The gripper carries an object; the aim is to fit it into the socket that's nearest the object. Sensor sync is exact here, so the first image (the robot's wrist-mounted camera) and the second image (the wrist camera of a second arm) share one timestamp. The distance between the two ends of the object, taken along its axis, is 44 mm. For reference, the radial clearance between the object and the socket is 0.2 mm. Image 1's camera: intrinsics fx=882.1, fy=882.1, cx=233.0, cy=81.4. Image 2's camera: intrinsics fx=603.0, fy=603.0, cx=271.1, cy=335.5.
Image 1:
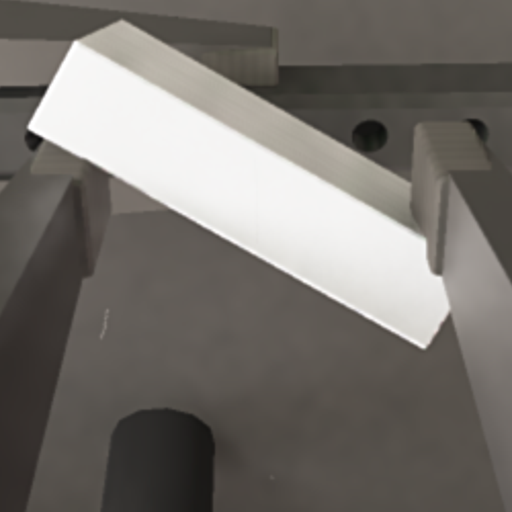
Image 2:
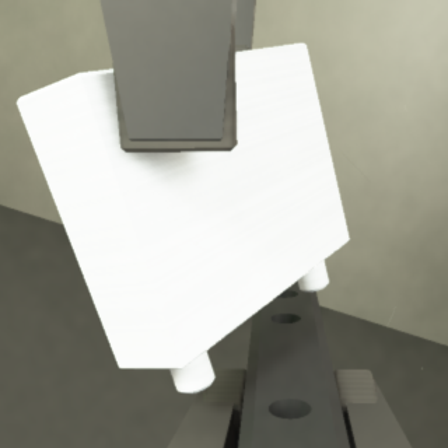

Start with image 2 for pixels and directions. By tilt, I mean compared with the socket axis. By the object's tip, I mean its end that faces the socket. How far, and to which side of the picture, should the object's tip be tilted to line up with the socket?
15° to the left

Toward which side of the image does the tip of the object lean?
Right

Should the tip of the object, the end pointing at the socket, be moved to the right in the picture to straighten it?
No

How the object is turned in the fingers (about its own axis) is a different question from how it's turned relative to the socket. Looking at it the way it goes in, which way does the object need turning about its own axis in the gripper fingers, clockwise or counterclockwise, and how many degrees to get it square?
31° counterclockwise

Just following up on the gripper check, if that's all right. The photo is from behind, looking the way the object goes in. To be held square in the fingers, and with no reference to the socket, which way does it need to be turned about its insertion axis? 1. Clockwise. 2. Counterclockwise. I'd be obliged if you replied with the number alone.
2

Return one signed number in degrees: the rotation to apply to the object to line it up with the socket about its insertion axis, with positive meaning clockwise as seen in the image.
-31

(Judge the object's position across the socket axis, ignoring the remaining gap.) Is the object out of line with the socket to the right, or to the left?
left

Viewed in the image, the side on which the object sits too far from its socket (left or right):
Left

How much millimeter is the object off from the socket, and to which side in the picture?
4 mm to the left
